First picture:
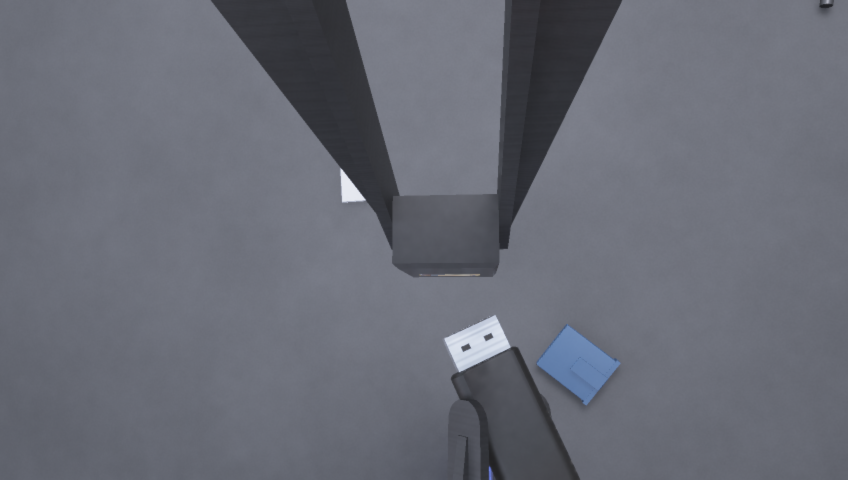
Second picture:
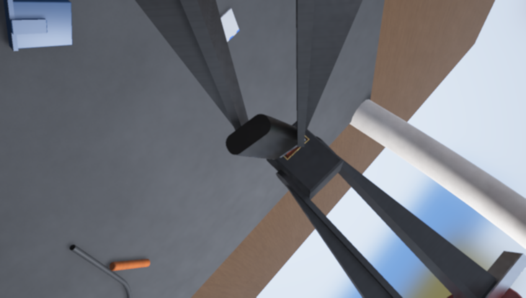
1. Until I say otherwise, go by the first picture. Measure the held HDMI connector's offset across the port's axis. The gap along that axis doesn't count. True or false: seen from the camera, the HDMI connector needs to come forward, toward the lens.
False
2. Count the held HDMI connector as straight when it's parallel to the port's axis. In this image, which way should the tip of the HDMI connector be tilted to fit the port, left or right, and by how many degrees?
Right, 24.6 degrees
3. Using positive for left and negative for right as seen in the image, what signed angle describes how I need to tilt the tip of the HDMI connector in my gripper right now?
-24.6°
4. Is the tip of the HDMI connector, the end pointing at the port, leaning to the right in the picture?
No
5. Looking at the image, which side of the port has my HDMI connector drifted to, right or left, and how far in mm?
Right, 4 mm
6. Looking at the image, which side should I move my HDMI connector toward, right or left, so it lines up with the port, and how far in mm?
Left, 4 mm
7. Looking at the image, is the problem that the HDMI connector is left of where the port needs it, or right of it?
It's right of it.
